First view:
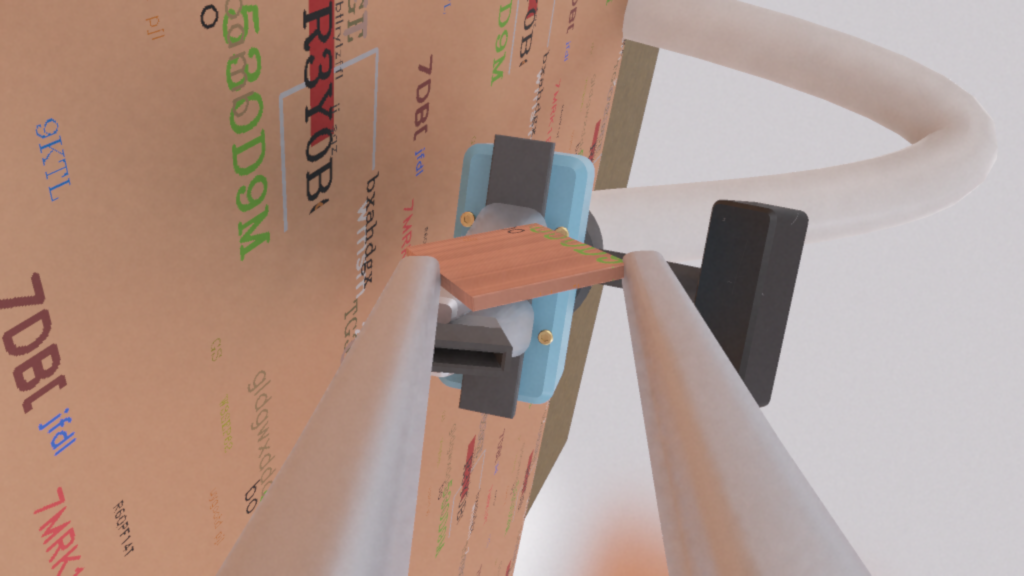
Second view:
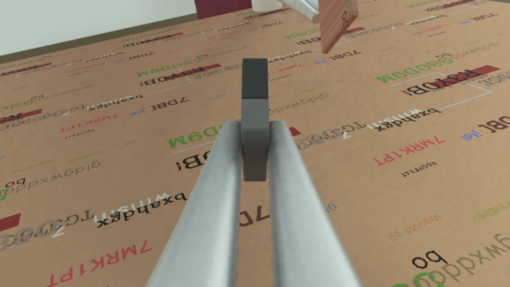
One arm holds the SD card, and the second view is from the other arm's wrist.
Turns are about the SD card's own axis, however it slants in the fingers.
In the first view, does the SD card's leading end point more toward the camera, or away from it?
away
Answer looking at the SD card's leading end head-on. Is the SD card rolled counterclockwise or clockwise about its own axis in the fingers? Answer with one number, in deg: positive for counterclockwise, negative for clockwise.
-4
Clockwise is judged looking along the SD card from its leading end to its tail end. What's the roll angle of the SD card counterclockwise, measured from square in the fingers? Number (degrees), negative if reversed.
-4
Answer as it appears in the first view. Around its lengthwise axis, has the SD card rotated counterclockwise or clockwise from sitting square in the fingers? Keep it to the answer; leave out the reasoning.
counterclockwise
